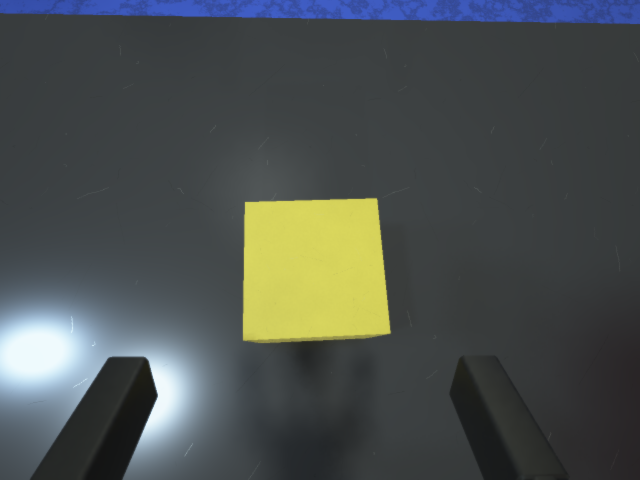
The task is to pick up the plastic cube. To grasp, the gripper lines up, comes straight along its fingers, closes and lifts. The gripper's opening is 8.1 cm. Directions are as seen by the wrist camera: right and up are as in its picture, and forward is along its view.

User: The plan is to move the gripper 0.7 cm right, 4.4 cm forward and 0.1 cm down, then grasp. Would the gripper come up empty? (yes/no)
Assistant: yes
